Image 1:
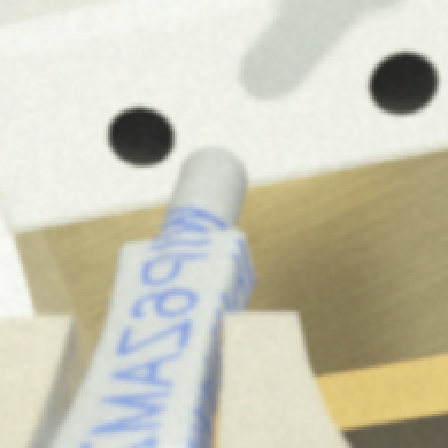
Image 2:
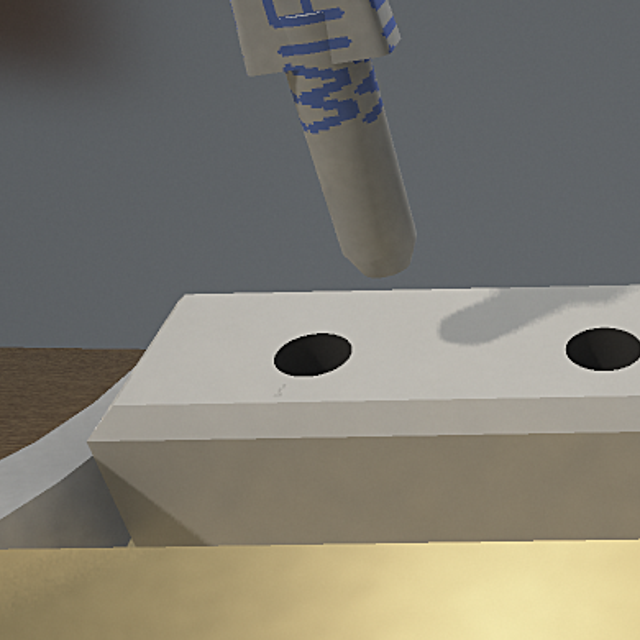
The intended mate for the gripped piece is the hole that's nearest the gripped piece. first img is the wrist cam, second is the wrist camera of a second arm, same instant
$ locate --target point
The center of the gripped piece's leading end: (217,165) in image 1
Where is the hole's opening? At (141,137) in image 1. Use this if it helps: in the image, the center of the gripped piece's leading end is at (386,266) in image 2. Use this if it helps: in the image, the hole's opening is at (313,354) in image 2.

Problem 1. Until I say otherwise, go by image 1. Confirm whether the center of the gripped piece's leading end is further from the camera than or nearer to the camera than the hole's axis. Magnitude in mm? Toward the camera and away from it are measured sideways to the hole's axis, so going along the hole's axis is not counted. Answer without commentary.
2.3 mm nearer

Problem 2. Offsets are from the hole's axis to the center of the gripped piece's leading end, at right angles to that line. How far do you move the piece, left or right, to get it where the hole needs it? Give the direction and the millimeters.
6.6 mm left

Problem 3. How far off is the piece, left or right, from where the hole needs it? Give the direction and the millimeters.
6.6 mm right

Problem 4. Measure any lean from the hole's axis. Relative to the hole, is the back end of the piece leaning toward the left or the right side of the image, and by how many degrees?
Toward the left side, 7 degrees

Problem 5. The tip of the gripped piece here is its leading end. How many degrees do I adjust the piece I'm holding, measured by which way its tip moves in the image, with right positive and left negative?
-7°
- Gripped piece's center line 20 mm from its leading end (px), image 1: (177,304)
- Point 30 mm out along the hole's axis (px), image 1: (114,350)
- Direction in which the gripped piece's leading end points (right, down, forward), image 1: [0.12, -0.61, 0.78]
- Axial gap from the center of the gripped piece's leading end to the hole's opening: 7.7 mm
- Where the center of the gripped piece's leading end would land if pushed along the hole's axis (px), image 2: (401,351)
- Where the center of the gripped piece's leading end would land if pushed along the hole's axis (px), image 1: (218,120)

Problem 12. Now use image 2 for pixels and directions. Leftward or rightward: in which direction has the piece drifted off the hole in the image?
Rightward

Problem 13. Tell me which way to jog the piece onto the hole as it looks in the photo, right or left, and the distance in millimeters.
Left, 6.7 millimeters

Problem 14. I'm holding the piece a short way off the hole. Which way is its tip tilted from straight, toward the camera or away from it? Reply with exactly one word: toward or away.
toward

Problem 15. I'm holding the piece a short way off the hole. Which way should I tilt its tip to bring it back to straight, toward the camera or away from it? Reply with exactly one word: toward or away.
away
